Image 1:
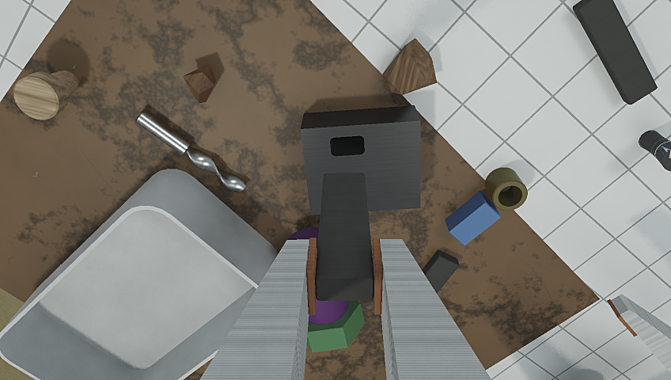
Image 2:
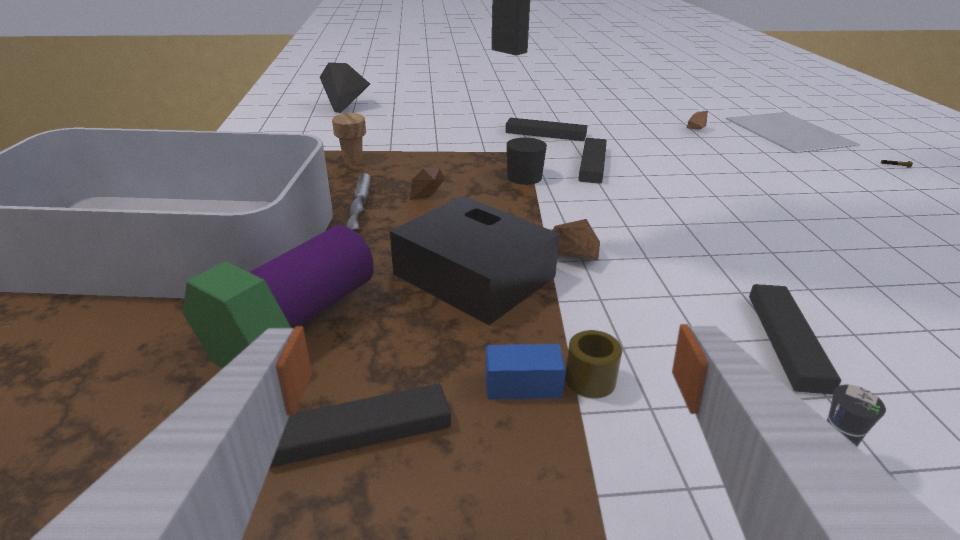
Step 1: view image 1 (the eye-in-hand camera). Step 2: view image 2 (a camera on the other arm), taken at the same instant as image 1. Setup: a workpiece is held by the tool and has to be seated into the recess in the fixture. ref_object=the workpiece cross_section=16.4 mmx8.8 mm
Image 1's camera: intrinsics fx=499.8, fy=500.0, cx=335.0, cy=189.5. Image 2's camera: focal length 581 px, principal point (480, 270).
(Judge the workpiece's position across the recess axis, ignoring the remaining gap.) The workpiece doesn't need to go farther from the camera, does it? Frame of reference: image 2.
No, it doesn't.

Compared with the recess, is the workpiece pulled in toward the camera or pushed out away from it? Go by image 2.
Pushed out

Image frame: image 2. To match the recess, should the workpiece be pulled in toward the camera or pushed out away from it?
Pulled in

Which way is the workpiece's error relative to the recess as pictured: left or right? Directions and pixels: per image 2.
Right
